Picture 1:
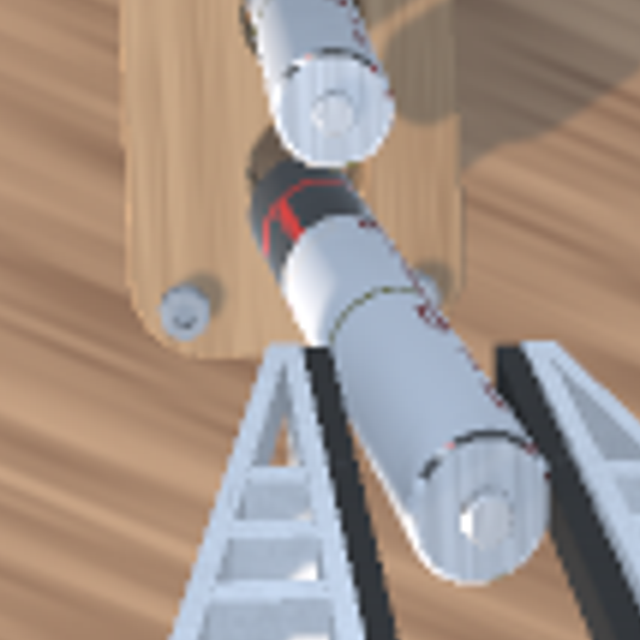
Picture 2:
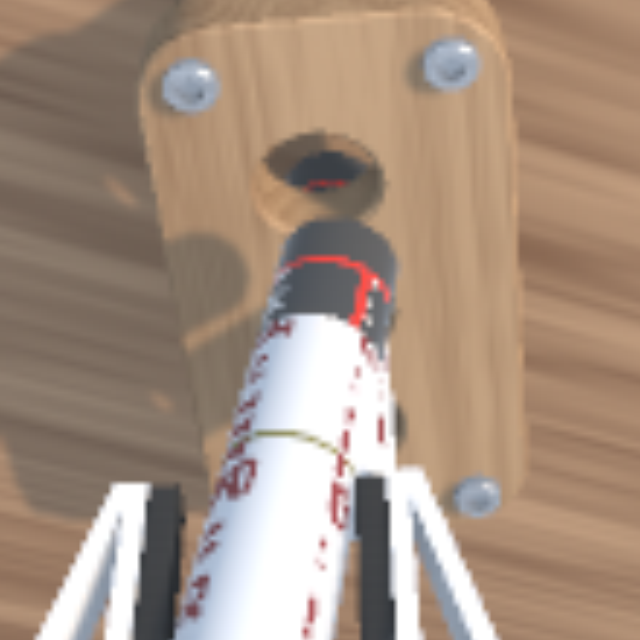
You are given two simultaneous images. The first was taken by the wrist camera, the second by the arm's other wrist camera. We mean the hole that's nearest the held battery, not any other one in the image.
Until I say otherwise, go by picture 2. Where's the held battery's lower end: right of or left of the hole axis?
right
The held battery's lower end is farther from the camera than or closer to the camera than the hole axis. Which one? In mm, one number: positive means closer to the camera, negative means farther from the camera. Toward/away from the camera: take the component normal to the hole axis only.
-0.9
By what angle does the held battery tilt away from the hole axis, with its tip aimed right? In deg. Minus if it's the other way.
+10
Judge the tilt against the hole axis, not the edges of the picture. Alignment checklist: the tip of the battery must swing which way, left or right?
left
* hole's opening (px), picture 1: [309, 173]
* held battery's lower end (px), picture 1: [300, 208]
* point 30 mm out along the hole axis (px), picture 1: [352, 337]
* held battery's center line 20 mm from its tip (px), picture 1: [368, 320]
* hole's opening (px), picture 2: [317, 187]
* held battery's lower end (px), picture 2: [340, 260]
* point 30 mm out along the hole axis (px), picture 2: [320, 430]
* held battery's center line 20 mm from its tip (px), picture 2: [301, 430]
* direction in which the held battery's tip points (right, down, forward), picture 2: [0.15, -0.49, 0.86]
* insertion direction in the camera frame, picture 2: [-0.02, -0.49, 0.87]
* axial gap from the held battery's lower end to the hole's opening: 9.4 mm
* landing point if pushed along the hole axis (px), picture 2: [338, 193]
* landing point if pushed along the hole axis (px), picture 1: [290, 164]
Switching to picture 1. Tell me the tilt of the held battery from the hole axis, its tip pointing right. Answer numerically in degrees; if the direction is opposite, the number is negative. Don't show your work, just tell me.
-10
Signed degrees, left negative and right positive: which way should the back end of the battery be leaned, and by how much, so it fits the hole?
-10°
